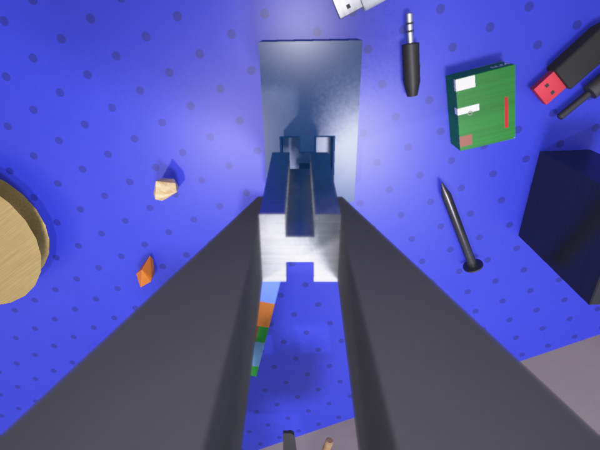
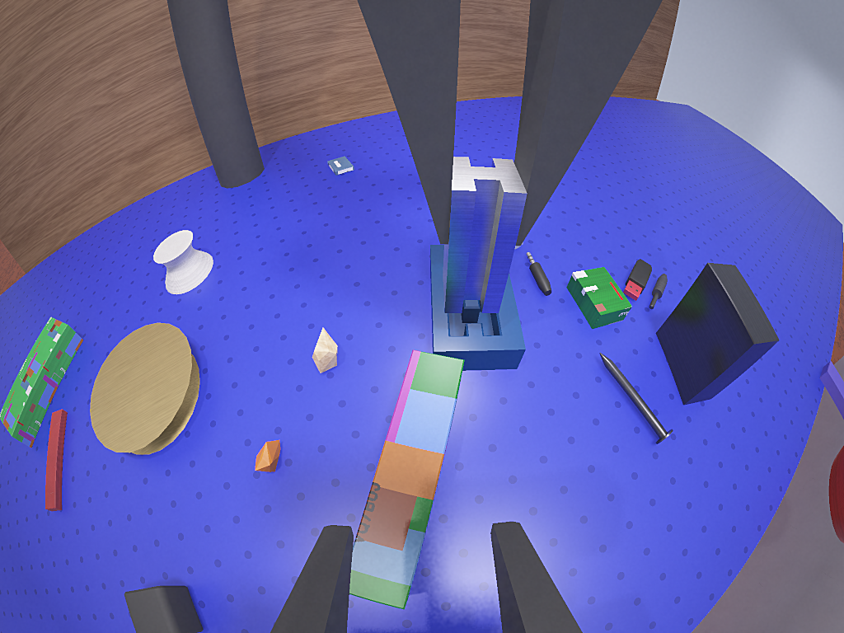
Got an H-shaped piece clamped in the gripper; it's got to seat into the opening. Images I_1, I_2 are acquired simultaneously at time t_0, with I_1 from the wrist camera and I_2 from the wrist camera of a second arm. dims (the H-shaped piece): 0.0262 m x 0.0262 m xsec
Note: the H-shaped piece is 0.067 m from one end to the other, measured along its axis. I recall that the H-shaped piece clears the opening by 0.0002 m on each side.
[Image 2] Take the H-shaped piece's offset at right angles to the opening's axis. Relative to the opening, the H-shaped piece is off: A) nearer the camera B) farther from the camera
A
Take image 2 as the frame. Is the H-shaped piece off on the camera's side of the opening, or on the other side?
the camera's side
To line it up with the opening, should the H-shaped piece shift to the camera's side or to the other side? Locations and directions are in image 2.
the other side
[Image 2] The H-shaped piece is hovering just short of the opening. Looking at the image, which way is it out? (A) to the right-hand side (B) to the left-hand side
B
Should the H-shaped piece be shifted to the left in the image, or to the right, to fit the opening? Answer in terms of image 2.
It should be shifted to the right.
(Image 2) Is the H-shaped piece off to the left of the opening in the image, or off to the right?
It's off to the left.
